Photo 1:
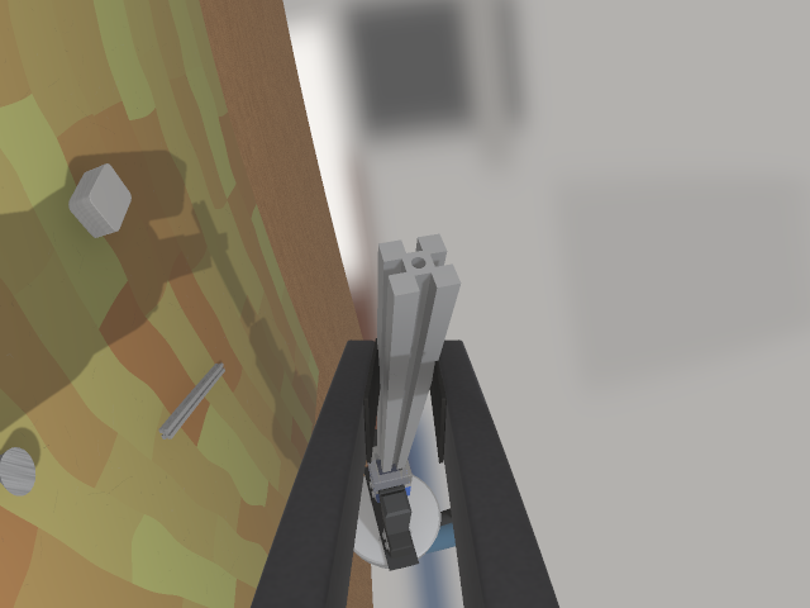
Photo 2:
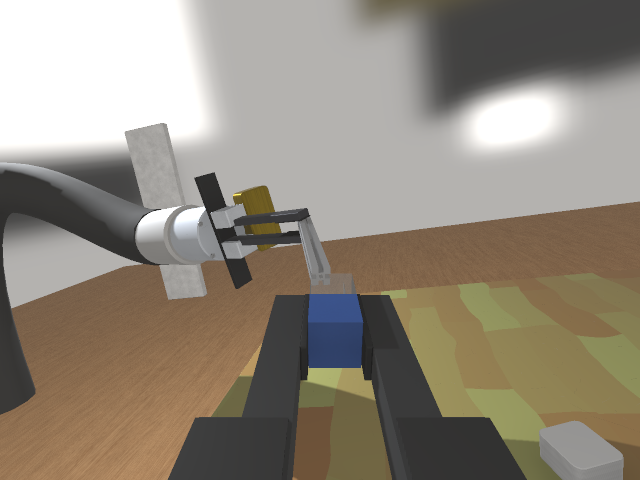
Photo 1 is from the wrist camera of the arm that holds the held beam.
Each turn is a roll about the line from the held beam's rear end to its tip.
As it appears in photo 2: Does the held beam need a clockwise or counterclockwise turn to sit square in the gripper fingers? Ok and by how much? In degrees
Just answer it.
15.4 deg counterclockwise
